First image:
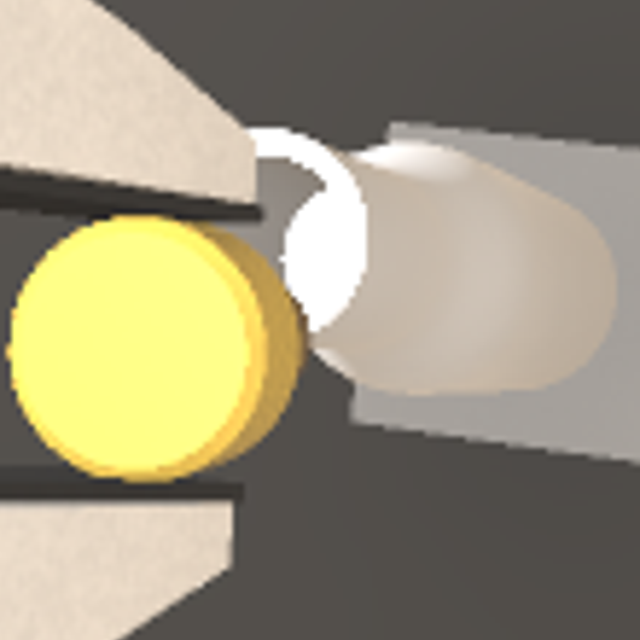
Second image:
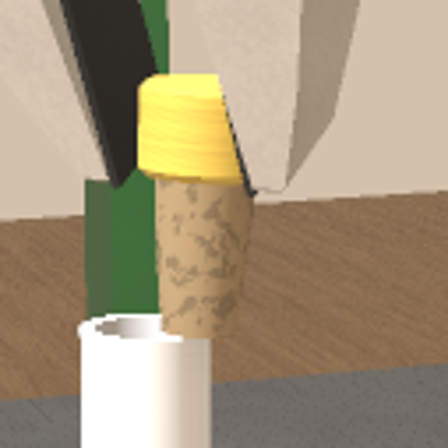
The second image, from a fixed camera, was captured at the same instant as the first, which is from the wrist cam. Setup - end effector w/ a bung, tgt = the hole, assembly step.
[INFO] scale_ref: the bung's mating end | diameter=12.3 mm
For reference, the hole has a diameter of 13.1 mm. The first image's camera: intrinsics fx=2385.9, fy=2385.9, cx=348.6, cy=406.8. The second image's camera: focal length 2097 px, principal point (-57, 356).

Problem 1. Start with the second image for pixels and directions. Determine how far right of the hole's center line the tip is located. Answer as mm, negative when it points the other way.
7

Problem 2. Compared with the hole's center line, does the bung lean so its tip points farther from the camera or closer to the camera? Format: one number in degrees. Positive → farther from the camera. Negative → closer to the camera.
0

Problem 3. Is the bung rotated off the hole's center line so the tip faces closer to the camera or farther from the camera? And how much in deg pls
0 degrees

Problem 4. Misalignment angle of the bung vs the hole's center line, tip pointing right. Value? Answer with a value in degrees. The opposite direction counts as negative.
-3

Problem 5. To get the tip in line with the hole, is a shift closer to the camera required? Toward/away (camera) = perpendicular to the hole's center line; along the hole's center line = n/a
no
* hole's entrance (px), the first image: (262, 237)
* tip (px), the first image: (252, 338)
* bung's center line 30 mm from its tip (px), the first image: (139, 350)
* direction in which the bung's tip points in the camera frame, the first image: [0.20, -0.05, 0.98]
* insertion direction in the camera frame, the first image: [0.23, -0.01, 0.97]
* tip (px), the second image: (198, 330)
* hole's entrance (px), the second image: (144, 327)
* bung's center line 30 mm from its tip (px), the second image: (209, 94)
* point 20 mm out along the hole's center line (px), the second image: (143, 173)
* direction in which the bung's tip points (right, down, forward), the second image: [-0.02, 0.97, 0.23]
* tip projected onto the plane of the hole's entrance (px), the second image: (198, 333)
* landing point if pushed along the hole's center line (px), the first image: (253, 338)
